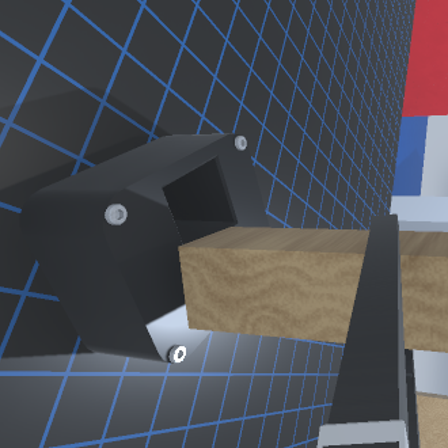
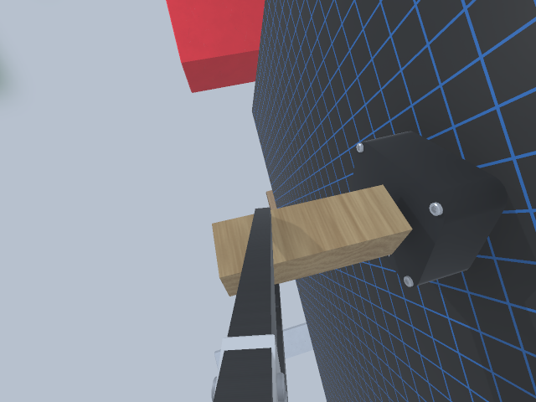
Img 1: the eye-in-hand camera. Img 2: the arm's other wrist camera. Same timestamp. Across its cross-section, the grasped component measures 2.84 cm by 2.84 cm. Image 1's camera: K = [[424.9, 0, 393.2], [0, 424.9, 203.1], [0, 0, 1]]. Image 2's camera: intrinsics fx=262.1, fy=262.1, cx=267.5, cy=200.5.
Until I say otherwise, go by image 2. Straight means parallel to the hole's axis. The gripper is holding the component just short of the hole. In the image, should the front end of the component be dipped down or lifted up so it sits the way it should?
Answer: up
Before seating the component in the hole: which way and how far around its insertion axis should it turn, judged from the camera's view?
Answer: counterclockwise 16°
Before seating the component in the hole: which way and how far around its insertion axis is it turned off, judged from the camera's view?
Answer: clockwise 16°
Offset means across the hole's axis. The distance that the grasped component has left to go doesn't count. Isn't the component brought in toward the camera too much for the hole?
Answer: Yes
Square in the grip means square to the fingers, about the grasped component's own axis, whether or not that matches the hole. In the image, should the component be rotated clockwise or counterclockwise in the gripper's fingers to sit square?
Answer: counterclockwise
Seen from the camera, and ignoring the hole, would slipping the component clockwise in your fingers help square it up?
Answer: No
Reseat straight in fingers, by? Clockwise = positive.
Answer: -22°
